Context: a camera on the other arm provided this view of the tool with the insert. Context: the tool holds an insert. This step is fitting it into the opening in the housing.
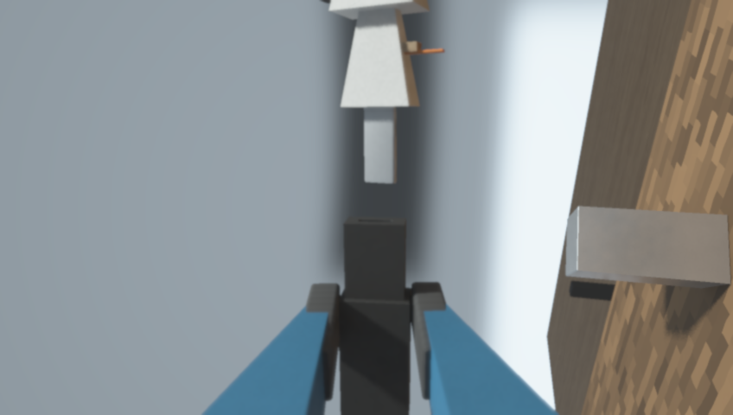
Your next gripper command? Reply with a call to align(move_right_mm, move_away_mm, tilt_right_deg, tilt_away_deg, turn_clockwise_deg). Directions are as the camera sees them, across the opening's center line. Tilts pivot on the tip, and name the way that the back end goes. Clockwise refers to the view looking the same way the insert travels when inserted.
align(-1.3, -0.9, 0, 0, -18)
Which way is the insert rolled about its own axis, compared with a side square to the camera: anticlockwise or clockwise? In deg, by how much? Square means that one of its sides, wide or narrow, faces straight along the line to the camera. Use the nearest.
Clockwise, 24°
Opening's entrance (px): (375, 220)
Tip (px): (380, 182)
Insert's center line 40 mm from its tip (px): (379, 16)
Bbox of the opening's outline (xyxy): [358, 219, 392, 221]
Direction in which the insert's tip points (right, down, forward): [0.01, 0.98, 0.19]
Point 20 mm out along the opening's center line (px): (375, 142)
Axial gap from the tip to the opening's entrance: 9.9 mm
